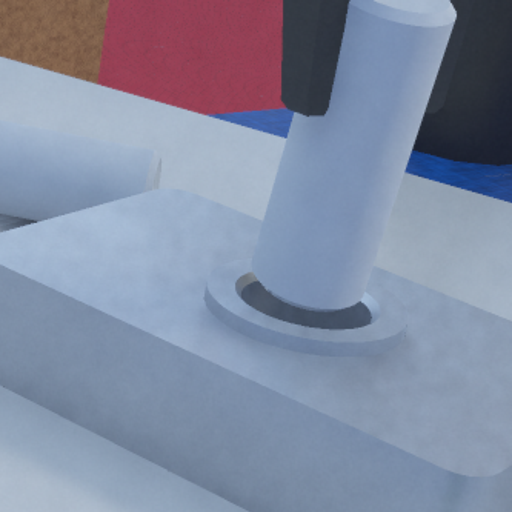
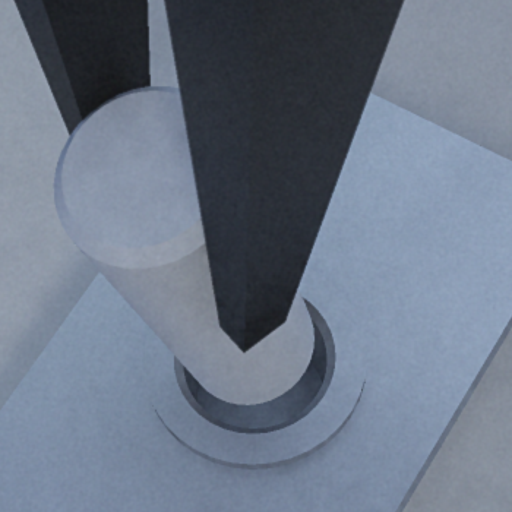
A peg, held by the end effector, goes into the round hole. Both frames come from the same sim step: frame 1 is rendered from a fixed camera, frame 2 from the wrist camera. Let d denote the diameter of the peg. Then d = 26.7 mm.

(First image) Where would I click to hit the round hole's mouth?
(307,297)

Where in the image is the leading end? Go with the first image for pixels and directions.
(305,283)

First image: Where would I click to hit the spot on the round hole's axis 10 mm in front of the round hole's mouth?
(316,257)

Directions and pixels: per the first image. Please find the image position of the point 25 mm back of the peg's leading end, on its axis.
(335,189)

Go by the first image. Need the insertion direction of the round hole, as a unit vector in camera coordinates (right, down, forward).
[-0.17, 0.89, 0.41]

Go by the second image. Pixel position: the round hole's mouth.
(254,356)

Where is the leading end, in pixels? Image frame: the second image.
(251,345)

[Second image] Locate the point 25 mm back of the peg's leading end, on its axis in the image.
(223,300)

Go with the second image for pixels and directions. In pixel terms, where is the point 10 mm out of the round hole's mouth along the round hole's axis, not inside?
(251,337)

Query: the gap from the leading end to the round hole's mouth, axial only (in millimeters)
3

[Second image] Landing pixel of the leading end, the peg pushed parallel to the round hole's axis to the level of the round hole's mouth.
(252,351)

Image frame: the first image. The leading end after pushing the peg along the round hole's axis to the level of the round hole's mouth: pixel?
(302,297)

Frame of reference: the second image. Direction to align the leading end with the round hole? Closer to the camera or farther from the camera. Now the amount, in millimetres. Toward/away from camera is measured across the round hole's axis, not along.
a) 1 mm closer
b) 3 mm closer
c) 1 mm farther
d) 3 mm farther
a

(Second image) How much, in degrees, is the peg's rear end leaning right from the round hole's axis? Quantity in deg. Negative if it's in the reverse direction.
-9

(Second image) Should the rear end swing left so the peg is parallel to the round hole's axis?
no

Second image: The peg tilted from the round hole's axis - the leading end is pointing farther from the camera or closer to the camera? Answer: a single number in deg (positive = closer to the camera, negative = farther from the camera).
-4

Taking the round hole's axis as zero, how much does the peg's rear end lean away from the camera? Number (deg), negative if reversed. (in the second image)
-4

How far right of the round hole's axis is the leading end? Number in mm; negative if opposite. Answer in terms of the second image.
0
